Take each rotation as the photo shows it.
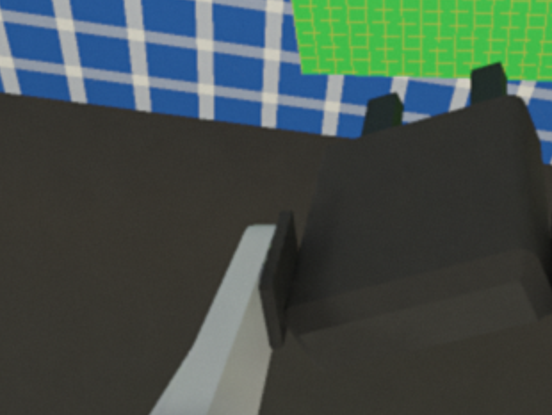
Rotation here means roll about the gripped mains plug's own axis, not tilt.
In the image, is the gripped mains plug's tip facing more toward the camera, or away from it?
away
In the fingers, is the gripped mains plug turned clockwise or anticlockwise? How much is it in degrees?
19.4 deg anticlockwise
